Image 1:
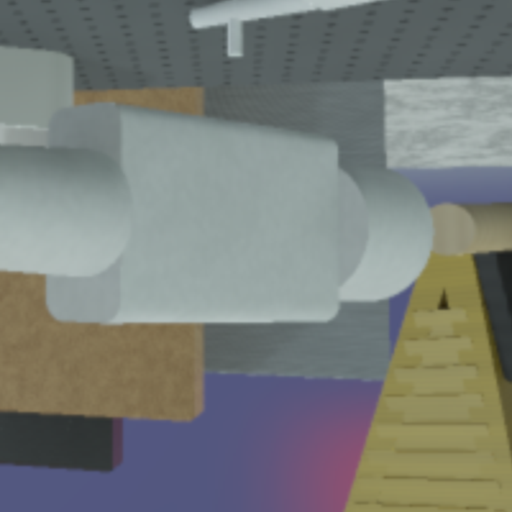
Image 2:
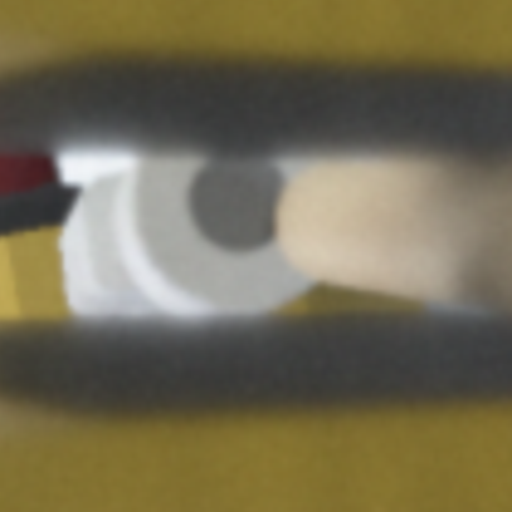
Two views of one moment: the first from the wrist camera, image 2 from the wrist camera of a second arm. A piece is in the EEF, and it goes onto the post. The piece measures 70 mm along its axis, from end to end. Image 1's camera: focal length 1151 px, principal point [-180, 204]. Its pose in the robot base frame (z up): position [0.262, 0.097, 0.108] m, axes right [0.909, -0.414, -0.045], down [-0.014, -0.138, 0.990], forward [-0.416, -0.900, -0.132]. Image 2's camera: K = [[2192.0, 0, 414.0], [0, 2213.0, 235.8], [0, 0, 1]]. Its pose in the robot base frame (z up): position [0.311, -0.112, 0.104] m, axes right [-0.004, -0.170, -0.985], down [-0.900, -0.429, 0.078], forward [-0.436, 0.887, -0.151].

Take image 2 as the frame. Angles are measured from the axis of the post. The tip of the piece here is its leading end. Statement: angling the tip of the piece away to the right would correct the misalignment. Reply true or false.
true
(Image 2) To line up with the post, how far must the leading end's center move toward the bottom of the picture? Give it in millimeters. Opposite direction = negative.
0.8
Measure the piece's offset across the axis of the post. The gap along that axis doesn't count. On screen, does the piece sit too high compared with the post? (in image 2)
Yes
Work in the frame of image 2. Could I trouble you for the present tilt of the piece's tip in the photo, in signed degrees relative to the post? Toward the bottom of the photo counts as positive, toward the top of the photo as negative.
-7°
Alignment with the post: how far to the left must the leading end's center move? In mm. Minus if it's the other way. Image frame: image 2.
0.0
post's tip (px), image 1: [446, 229]
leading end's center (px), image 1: [367, 232]
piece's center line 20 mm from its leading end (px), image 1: [219, 222]
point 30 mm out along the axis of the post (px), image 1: [303, 237]
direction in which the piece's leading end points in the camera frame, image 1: [0.82, 0.05, 0.57]
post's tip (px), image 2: [334, 222]
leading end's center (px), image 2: [239, 200]
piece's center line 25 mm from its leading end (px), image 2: [189, 244]
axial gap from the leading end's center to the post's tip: 20.0 mm
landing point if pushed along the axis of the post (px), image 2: [335, 203]
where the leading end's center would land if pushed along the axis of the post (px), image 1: [455, 228]
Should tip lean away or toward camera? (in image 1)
away
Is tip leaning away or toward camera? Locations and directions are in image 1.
toward
